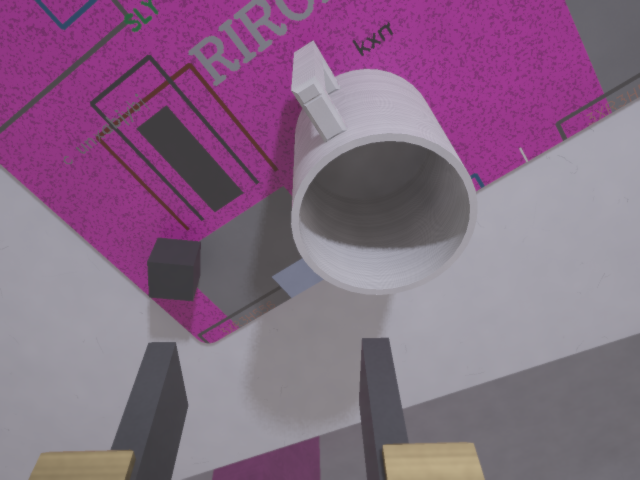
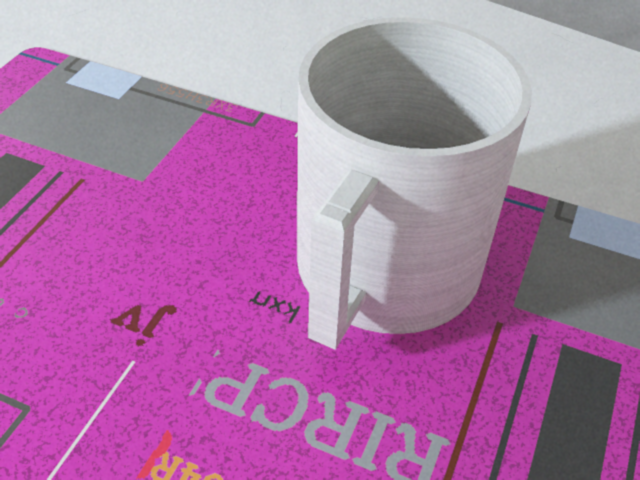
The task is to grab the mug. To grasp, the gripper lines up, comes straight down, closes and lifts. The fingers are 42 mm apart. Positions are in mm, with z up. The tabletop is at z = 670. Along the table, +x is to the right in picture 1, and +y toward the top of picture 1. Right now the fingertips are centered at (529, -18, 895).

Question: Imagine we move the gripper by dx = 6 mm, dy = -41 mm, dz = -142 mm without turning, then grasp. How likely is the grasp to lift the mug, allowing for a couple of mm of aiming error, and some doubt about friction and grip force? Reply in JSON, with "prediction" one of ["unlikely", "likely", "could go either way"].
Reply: {"prediction": "likely"}

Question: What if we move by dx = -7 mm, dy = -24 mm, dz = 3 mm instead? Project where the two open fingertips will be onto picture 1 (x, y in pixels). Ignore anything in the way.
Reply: (165, 449) and (330, 446)

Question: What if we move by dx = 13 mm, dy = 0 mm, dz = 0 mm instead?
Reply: (239, 371) and (415, 368)
